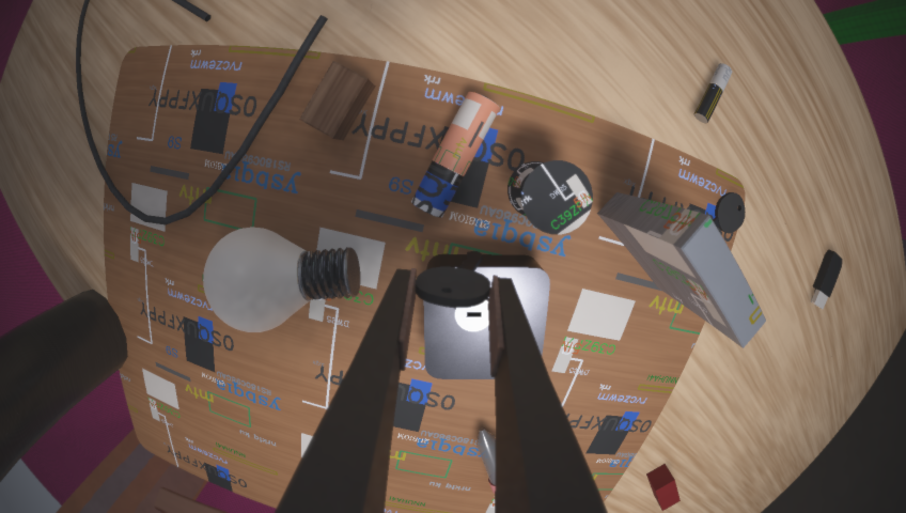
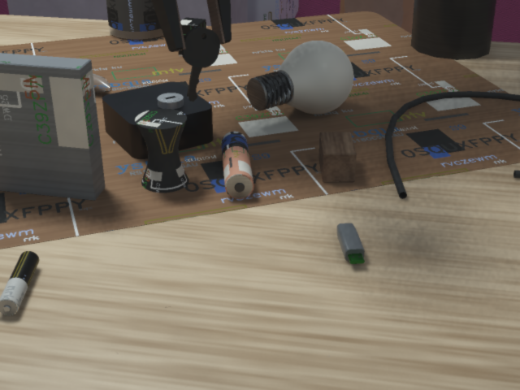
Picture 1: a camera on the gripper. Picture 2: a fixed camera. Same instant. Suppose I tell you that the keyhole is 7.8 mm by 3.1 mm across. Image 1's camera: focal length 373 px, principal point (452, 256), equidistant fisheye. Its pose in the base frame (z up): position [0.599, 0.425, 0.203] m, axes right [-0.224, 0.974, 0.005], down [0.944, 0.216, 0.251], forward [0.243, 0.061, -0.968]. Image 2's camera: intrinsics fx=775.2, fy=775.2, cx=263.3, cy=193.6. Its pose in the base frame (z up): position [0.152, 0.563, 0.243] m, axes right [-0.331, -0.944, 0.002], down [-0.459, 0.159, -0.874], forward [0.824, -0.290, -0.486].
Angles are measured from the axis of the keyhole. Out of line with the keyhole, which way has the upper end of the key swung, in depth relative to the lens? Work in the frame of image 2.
Away from the lens
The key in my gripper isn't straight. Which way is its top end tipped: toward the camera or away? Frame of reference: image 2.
Away from the camera.
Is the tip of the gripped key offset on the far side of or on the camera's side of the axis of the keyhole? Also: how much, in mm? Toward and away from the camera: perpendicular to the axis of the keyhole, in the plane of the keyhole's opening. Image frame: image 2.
30.1 mm to the camera's side
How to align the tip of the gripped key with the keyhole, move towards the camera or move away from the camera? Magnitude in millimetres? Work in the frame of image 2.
30.1 mm away
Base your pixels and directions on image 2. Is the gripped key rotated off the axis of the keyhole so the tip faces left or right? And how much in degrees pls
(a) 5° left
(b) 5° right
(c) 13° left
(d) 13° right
c
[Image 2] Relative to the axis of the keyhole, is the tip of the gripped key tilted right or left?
left
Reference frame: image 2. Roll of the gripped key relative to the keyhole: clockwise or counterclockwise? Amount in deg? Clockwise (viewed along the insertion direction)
4° clockwise
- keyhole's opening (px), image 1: (473, 314)
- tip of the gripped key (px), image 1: (476, 253)
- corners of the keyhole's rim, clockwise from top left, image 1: (466, 311), (481, 311), (481, 317), (466, 317)
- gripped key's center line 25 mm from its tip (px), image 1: (461, 274)
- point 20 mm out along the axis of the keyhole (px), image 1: (476, 332)
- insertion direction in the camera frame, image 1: [0.00, -0.25, 0.97]
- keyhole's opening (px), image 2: (170, 97)
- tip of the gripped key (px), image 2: (191, 100)
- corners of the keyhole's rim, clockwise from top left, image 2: (164, 98), (174, 95), (176, 97), (166, 99)
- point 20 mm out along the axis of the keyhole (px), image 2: (168, 71)
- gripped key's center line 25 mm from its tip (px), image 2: (197, 64)
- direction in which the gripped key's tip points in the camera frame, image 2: [-0.20, 0.94, 0.27]
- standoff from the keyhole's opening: 9.1 mm
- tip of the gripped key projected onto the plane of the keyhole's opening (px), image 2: (192, 113)
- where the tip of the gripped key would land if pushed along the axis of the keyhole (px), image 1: (474, 249)
